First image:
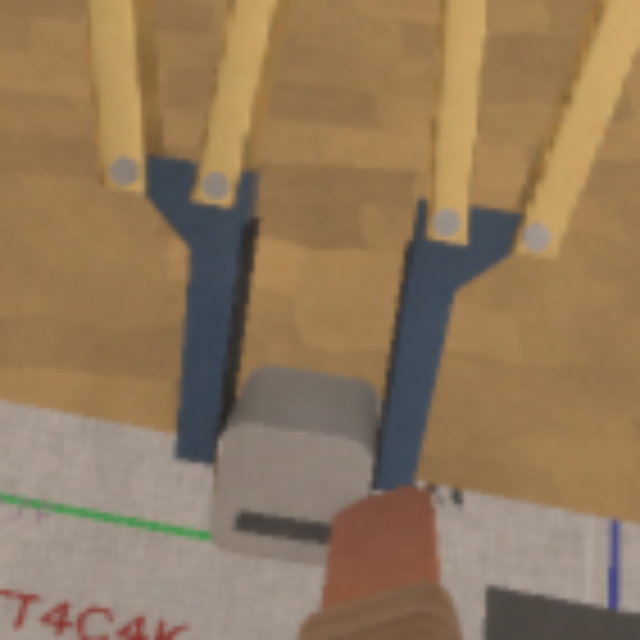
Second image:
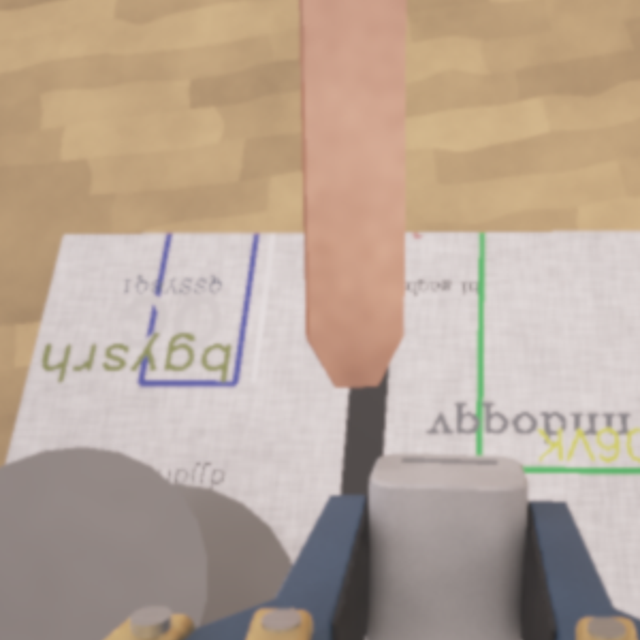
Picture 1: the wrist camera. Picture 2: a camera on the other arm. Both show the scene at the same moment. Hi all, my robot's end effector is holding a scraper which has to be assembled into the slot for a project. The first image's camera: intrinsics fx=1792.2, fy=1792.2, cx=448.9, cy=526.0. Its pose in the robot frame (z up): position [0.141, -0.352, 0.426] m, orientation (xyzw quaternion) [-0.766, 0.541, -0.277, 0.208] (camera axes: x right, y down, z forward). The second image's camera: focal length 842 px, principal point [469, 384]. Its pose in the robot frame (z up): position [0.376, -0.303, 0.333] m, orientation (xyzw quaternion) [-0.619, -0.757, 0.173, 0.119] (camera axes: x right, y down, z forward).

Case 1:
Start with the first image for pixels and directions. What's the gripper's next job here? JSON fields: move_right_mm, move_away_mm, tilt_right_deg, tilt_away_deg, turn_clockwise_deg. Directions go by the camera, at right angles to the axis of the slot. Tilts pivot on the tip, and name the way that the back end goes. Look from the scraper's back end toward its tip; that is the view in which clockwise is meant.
{"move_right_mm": -14.9, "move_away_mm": 13.5, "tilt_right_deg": -1, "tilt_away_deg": 4, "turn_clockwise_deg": 25}
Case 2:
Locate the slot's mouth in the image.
[284, 527]
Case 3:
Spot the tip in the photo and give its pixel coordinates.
[383, 495]
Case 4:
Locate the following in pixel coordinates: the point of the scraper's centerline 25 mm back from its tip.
[382, 536]
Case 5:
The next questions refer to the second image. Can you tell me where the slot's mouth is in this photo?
[450, 461]
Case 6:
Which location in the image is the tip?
[356, 386]
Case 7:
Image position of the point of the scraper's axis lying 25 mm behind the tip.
[355, 228]
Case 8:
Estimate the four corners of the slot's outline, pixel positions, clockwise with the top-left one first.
[402, 457], [497, 460], [498, 465], [401, 462]
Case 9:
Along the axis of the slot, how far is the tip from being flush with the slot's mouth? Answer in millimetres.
15 mm
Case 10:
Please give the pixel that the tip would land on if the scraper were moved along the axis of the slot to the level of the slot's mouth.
[355, 476]
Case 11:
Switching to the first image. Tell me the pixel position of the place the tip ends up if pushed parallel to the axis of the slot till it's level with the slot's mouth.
[386, 469]
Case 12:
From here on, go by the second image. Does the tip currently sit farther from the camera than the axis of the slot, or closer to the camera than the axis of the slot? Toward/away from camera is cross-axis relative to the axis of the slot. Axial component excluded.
Closer
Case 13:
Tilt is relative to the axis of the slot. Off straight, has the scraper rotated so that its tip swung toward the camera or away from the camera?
Away from the camera
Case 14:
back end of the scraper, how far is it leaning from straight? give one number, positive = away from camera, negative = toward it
-4°
